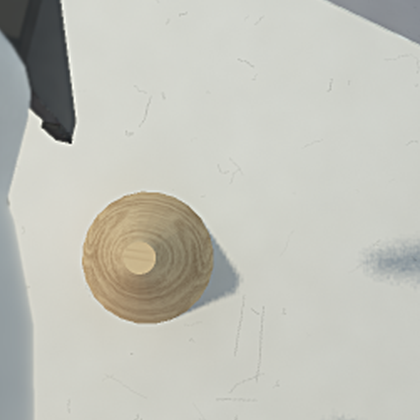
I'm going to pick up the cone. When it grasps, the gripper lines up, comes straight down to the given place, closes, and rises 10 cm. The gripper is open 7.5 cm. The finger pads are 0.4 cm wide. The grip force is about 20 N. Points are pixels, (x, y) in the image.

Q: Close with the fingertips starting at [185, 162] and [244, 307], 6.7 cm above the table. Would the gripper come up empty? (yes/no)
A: yes
